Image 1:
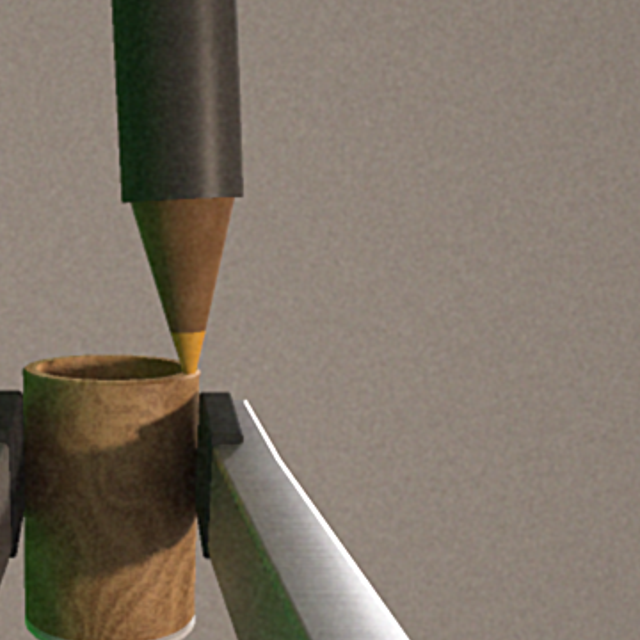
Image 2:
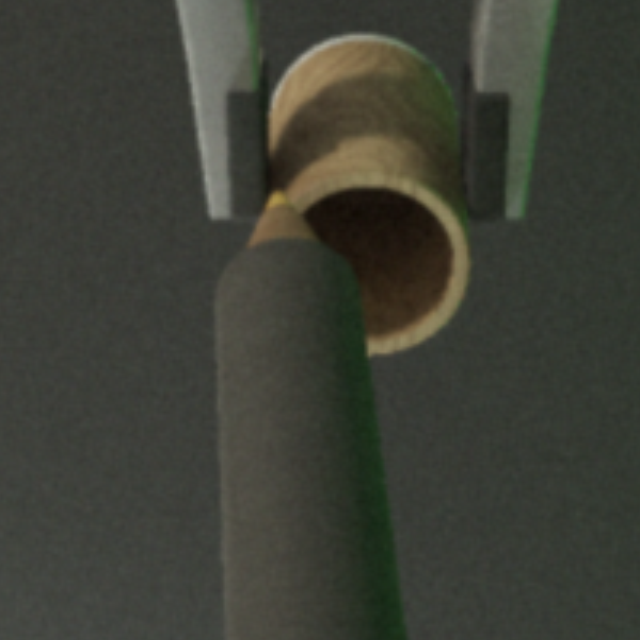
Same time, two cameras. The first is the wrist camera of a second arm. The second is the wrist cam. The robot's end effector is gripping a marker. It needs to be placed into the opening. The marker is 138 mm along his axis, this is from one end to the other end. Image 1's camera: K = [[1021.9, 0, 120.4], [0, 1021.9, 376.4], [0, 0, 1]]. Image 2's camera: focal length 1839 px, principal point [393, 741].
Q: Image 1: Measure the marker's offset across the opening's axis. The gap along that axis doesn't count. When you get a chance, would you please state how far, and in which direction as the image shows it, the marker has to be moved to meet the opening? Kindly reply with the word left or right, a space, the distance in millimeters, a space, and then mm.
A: left 11.3 mm

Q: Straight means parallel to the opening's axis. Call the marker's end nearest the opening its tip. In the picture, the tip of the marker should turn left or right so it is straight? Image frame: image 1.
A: left

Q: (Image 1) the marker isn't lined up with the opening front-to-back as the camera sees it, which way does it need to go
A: back, away from the camera

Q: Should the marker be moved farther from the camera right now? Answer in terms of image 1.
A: Yes

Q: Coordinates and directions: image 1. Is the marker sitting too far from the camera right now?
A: No
